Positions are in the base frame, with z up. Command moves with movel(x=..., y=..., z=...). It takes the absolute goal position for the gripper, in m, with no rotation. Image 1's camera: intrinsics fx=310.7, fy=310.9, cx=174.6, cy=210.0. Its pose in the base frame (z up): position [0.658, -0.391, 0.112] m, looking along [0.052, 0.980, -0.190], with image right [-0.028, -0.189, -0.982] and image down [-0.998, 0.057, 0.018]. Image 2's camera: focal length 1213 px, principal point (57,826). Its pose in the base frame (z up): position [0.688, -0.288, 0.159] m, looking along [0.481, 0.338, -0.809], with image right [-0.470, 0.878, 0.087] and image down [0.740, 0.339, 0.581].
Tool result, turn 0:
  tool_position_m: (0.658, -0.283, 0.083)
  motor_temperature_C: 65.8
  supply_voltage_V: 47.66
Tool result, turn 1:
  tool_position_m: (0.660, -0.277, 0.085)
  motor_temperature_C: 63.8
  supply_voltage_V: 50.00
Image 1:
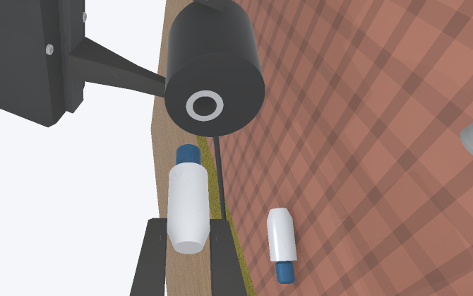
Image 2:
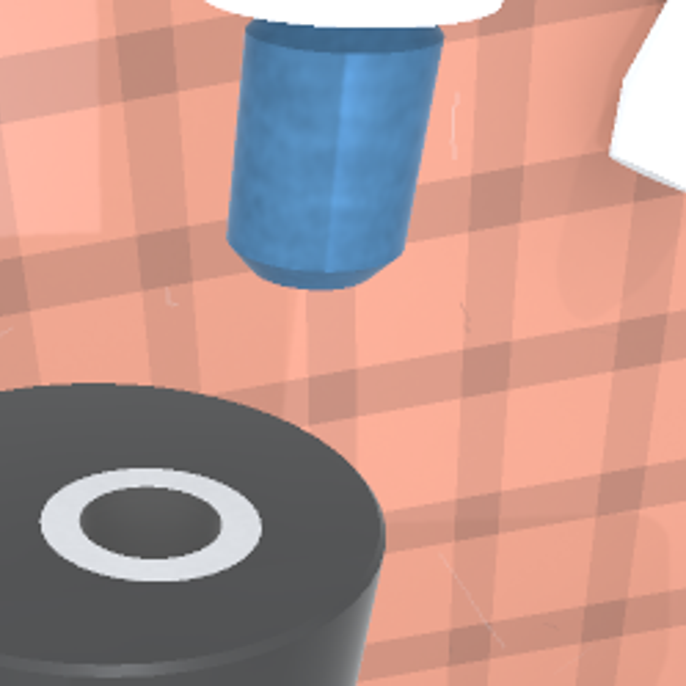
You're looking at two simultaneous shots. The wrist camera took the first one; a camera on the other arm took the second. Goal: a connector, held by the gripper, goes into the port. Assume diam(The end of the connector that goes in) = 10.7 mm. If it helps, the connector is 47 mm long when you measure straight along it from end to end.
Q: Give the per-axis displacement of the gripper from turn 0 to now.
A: (0.002, 0.006, 0.002)
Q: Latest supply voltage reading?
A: 50.00 V
